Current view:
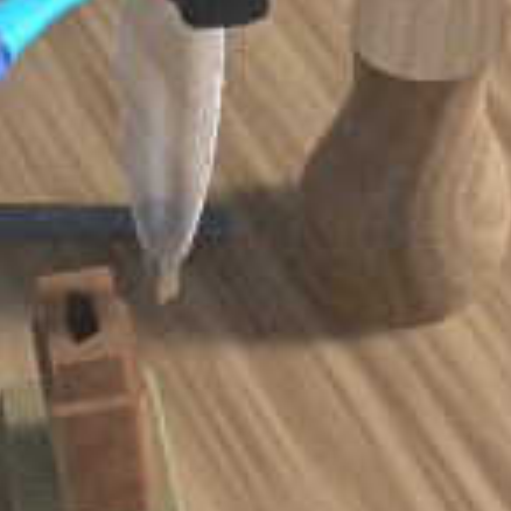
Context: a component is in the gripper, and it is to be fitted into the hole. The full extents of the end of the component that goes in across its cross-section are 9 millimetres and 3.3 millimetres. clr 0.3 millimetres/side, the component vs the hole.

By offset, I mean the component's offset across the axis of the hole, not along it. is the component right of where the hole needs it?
yes

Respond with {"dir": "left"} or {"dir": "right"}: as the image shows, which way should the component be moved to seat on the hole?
{"dir": "left"}

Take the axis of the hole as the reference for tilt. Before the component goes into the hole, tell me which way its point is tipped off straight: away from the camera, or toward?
Toward

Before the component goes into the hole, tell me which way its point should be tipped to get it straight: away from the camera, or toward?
Away

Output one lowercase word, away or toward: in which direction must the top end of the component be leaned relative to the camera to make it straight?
toward

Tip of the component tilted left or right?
Left

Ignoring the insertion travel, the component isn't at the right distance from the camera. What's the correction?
Bring it closer to the camera.
